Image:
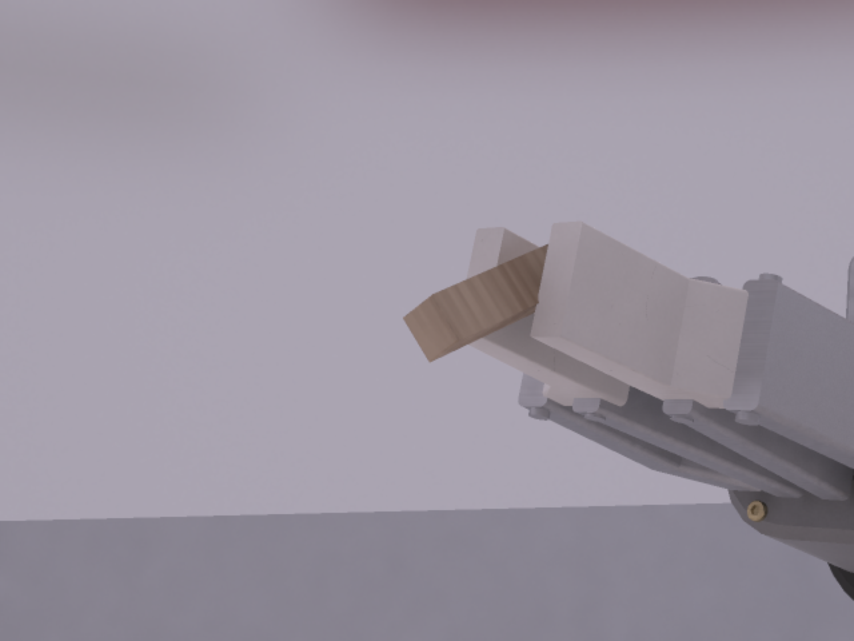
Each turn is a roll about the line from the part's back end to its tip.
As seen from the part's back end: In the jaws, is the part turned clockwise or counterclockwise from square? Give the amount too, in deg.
Clockwise, 25.8°
